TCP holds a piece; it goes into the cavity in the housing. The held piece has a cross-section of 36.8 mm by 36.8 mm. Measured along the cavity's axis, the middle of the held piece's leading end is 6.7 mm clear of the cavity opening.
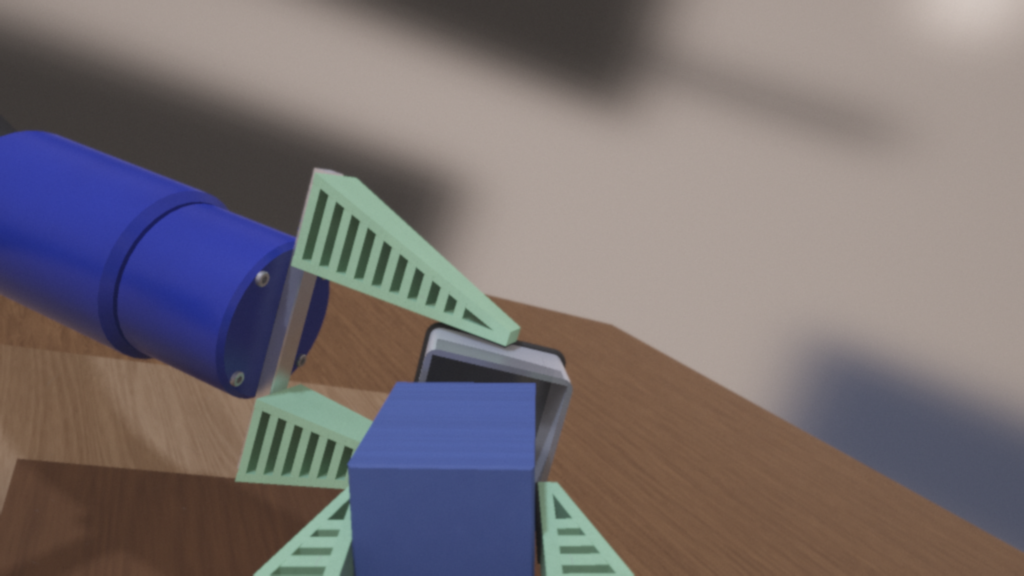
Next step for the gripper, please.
Swing the piece's back end 5° to the right, pivoting on its leading end. Turn it 15° clockwise, as seen from its back end. Move the piece 0.0045 m to the right and 0.0007 m toward the viewer. Then guide it straight in.
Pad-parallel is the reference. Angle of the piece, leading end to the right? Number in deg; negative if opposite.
3
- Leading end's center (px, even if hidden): (467, 446)
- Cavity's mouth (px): (483, 434)
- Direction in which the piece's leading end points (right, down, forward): [0.04, -0.20, 0.98]
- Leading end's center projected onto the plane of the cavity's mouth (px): (467, 437)
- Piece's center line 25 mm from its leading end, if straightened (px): (466, 488)
